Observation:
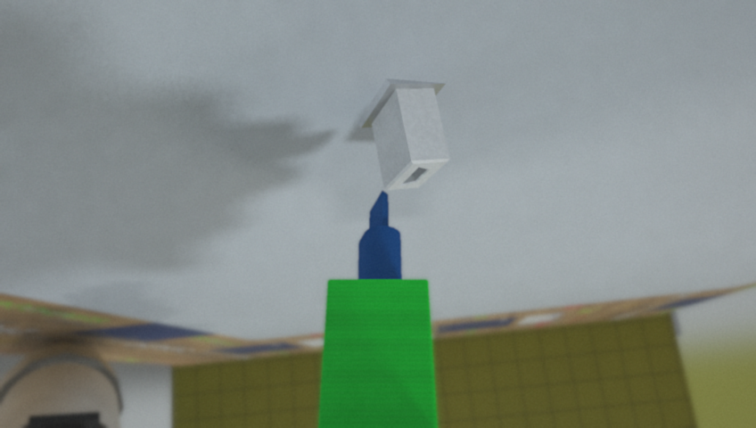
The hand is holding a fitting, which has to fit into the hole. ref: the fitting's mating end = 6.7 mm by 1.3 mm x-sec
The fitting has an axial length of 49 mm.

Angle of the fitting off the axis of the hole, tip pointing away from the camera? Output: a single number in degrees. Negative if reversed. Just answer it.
20

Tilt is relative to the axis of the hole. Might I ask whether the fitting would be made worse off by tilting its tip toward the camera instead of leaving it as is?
No

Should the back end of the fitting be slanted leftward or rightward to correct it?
It should be slanted rightward.

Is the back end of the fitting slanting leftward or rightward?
It slants leftward.

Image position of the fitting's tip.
(379, 201)

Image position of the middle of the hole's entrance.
(415, 176)

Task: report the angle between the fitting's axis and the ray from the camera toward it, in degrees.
55

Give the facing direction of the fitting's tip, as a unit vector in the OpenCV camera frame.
[0.00, -0.83, 0.56]

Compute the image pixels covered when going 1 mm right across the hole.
6.0

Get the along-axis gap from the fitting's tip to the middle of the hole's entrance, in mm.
3.1

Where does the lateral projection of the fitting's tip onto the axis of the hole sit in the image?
(419, 193)

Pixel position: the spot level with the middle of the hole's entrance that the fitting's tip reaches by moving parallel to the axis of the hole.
(376, 184)

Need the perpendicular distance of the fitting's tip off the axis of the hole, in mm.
6.8
